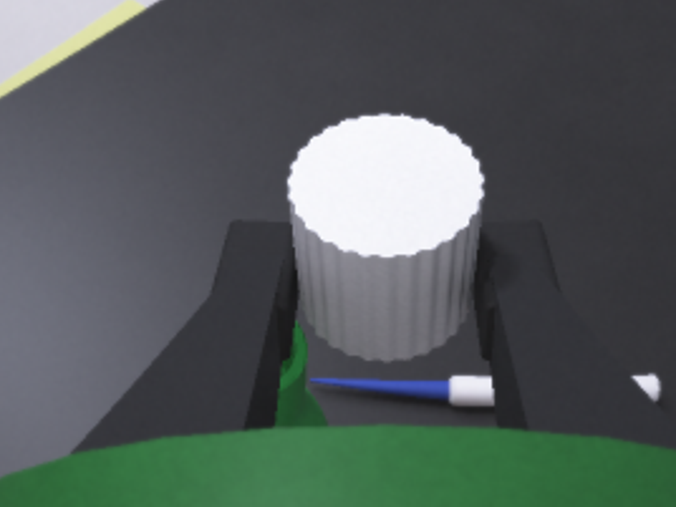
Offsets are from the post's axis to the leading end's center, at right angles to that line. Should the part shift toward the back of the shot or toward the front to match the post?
Toward the front
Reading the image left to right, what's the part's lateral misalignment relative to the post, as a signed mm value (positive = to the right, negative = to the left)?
+19.7 mm
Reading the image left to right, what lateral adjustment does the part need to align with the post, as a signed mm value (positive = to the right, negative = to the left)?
-19.7 mm
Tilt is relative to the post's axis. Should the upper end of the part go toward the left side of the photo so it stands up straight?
No
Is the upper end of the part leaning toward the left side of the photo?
Yes
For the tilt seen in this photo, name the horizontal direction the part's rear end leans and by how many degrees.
Left, 5°
